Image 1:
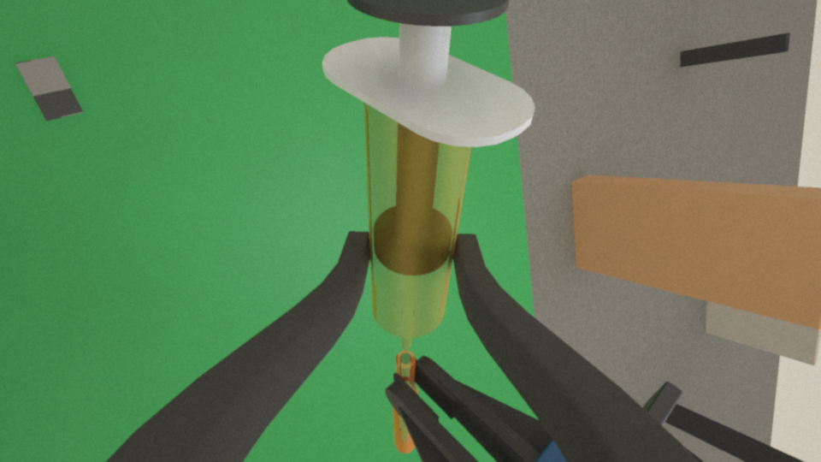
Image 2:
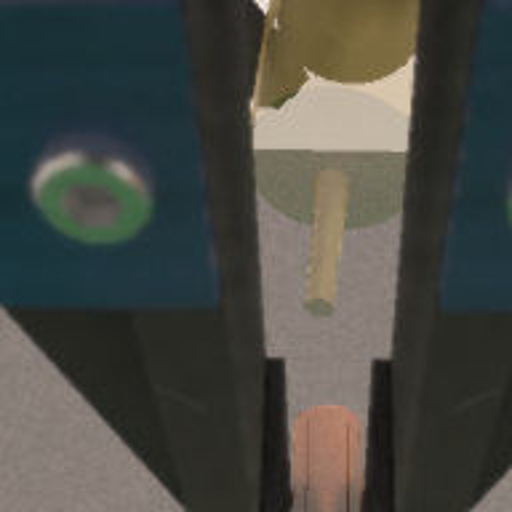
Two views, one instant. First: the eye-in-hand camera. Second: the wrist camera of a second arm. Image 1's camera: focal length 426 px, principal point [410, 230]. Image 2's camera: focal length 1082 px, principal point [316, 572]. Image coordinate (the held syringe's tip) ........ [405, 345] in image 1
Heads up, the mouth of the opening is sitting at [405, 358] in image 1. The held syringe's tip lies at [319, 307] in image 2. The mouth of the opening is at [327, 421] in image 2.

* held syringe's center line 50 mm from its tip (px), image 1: [412, 240]
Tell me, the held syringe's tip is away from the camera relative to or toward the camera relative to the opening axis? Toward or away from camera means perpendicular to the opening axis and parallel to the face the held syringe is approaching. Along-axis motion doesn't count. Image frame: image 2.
toward
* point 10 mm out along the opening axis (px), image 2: [328, 343]
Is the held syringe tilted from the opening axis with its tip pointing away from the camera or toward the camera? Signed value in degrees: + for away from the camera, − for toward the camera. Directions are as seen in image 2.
-2
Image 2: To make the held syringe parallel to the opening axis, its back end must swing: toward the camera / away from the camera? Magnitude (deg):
toward, 2°
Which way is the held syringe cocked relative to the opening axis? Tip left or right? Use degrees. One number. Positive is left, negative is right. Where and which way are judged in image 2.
4
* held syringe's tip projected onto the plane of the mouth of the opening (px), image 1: [405, 362]
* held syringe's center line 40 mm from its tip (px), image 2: [346, 61]
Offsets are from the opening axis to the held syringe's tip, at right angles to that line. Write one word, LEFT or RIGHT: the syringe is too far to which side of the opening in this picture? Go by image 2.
LEFT
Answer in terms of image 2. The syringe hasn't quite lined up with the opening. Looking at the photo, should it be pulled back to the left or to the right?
It should be pulled back to the right.
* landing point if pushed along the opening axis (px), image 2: [317, 415]
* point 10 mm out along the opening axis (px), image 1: [405, 345]
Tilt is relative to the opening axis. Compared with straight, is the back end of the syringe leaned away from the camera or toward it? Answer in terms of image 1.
Away from the camera
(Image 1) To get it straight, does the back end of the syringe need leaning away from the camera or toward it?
Toward the camera
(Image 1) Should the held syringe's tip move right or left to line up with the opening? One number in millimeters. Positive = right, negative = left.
-0.1
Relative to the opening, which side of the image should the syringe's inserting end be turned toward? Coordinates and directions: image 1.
Right
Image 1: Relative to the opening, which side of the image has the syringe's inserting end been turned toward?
Left
